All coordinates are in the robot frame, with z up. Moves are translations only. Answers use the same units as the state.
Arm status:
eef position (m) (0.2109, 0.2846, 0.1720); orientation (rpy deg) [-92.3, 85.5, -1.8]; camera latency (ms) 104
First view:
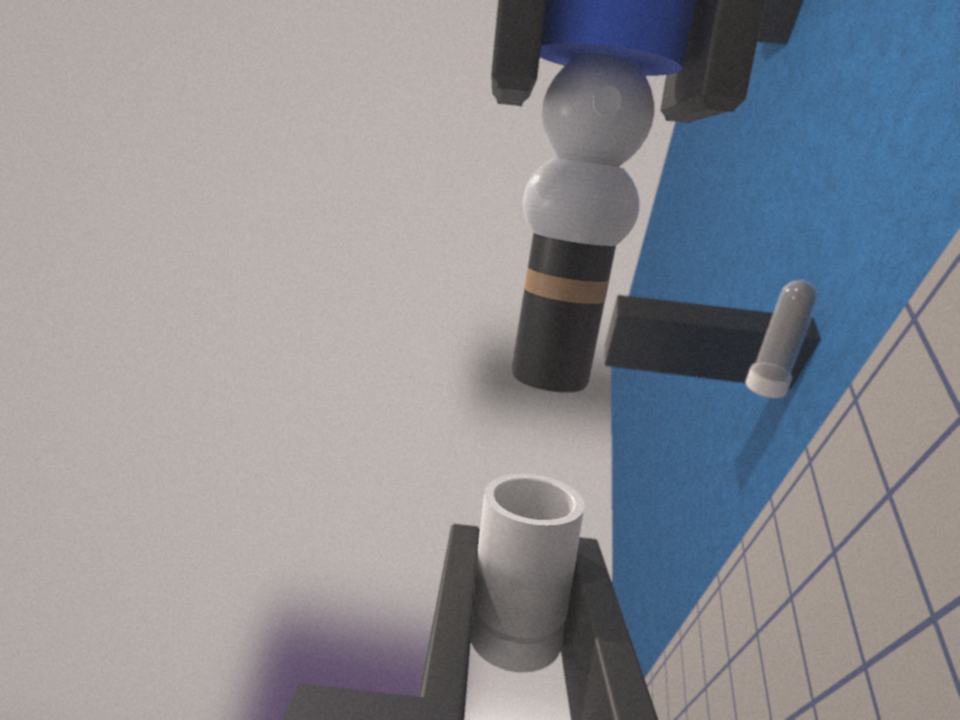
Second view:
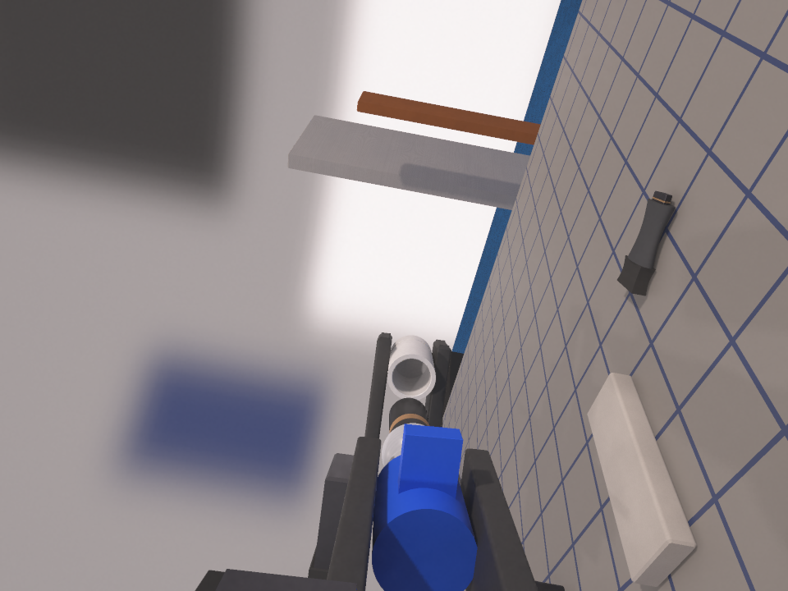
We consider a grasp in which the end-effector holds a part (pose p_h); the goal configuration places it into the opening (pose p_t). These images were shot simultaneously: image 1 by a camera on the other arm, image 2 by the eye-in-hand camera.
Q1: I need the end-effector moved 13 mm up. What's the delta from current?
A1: (0.0000, 0.0000, 0.0130)
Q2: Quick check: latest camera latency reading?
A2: 104 ms
